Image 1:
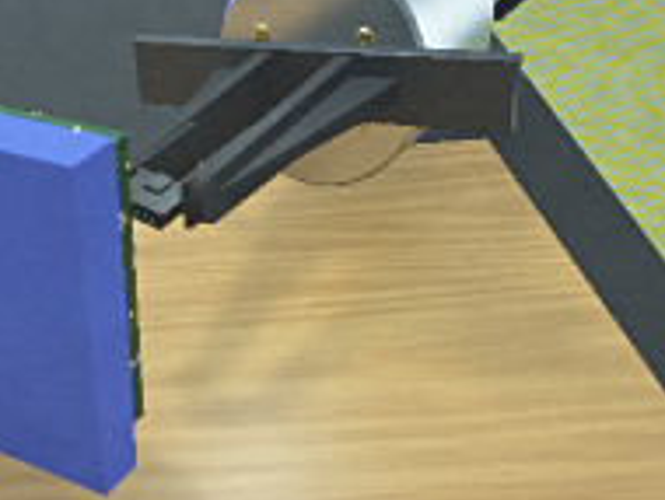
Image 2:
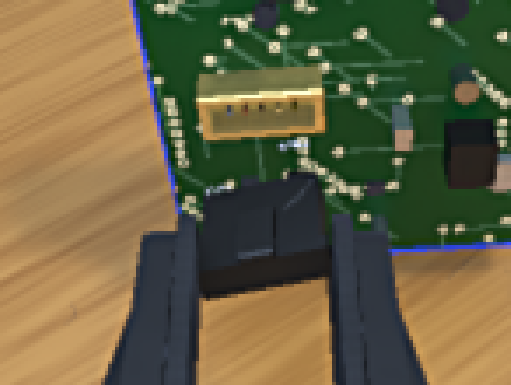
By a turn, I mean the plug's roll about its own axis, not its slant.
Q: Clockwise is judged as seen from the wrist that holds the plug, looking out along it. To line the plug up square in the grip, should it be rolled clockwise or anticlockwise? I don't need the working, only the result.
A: Clockwise
